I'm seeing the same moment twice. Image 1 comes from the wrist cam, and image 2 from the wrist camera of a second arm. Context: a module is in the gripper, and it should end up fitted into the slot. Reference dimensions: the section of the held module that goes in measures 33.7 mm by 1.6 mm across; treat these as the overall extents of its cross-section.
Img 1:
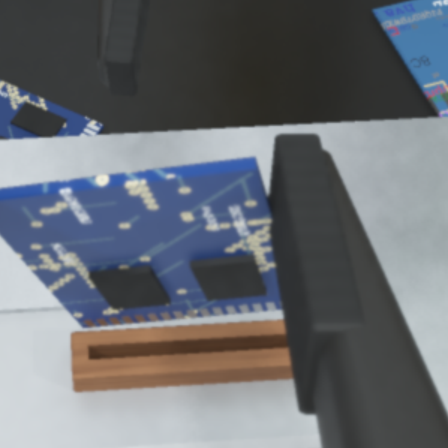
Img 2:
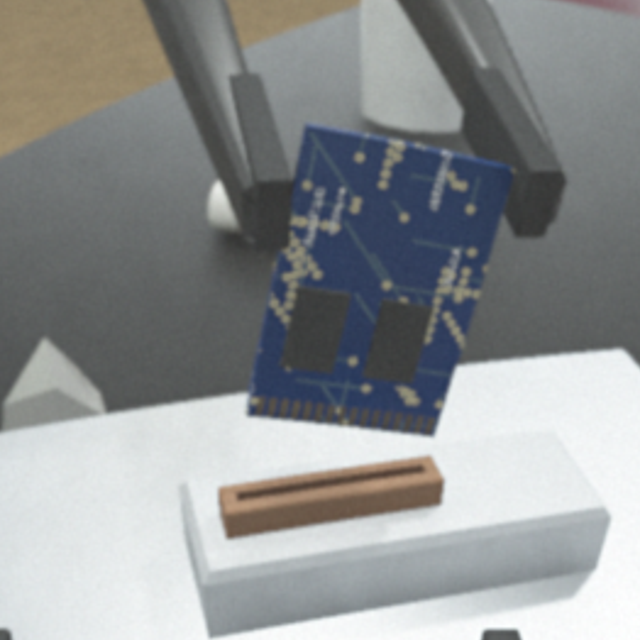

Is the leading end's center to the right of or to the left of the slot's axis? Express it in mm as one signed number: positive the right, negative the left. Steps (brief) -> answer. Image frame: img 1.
Leading end at x=188, y=313, slot at x=194, y=346
Gap along the axis ≈ 11.9 mm
Pushed straight in, it lands at x=185, y=347
Its miss has a component of 8.6 px to the left
Scale that way ≈ 6.17 px/mm
Offset = 8.6 / 6.17 = 1.4 mm
=> -1.4
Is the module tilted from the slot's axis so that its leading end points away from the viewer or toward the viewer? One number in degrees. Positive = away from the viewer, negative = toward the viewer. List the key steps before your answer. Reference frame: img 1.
Leading end at x=188, y=313
30 mm back along its center line: x=145, y=241
If it were straight, that would be at x=199, y=209
The difference has a component of 33.3 px toward the viewer
At about 6.6 px/mm, that's 33.3 / 6.6 = 5.0 mm
Its back end leans asin(5.0 / 30) = 10° that way, so its leading end points away from the viewer
=> 10
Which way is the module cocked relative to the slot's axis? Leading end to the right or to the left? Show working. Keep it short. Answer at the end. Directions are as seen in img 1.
Leading end at x=188, y=313
30 mm back along its center line: x=145, y=241
If it were straight, that would be at x=199, y=209
The difference has a component of 49.8 px to the left
At about 7.68 px/mm, that's 49.8 / 7.68 = 6.5 mm
Its back end leans asin(6.5 / 30) = 13° that way, so its leading end points to the right
=> right
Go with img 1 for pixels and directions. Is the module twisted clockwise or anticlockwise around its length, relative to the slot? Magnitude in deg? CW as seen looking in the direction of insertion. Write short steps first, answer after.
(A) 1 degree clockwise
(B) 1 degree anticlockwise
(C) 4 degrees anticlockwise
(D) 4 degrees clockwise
Across its leading end, its midline runs from x=83, y=324 to x=298, y=303
Matched to the slot, that would run from x=83, y=330 to x=298, y=296
So it's rolled about 4° clockwise
=> D
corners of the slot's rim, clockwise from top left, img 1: x=87, y=345, x=298, y=333, x=300, y=347, x=88, y=359
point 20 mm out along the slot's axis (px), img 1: x=201, y=287
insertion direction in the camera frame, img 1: [0.00, 0.62, 0.78]
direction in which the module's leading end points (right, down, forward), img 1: [0.24, 0.49, 0.84]
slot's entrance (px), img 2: x=332, y=481
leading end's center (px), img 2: x=342, y=425
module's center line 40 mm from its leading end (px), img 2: x=400, y=198
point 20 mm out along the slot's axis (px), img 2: x=335, y=387
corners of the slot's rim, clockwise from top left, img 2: x=234, y=492, x=422, y=464, x=426, y=472, x=237, y=501
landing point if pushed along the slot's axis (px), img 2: x=340, y=480
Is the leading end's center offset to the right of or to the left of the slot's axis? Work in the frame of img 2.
right
